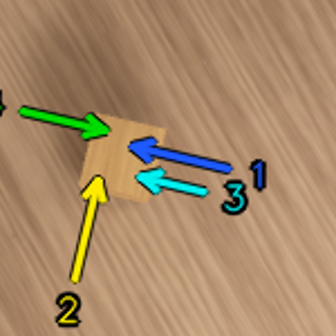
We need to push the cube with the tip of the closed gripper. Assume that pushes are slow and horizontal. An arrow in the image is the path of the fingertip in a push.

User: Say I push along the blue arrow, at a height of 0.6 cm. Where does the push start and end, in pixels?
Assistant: From (228, 168) to (133, 146)

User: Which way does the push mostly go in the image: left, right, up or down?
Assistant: left

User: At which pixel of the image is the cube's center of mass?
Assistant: (121, 159)

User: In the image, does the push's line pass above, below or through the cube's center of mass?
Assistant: Above it

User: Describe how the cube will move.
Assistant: It slides, and turns counterclockwise by about 35° (seen from above).
